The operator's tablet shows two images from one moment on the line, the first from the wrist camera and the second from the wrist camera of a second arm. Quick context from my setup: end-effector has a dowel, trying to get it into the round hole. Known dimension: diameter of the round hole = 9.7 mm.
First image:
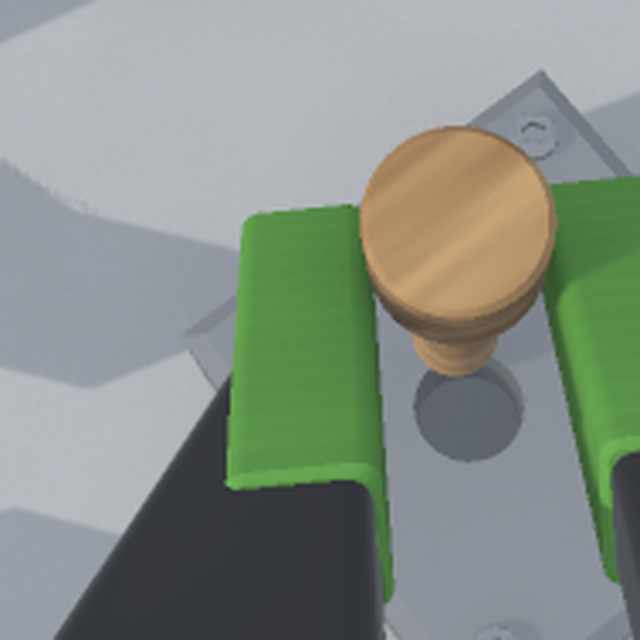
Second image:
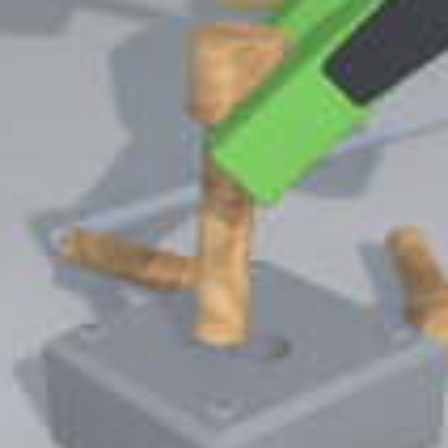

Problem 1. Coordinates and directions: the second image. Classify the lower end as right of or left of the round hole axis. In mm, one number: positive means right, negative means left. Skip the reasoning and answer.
-5.8

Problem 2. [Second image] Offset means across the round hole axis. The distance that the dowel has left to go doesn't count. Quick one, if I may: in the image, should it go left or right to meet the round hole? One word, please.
right

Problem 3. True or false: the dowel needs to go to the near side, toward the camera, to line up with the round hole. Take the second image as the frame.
False

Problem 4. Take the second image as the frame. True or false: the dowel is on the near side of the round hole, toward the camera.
True

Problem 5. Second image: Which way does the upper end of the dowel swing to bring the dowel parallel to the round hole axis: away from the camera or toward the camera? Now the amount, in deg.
toward, 1 degree
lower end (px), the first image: (455, 333)
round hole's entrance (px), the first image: (468, 406)
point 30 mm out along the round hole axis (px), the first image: (470, 320)
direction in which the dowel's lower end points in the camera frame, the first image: [0.05, 0.27, 0.96]
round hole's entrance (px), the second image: (258, 347)
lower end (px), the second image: (218, 332)
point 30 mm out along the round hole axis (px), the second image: (257, 150)
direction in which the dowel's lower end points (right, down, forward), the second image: [-0.11, 0.83, 0.55]
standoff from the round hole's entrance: 3.2 mm
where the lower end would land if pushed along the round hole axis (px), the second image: (219, 352)
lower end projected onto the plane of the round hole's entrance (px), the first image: (455, 341)

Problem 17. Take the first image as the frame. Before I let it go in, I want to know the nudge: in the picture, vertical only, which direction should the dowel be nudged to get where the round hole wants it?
Down

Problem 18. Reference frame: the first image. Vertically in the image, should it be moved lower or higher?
Lower
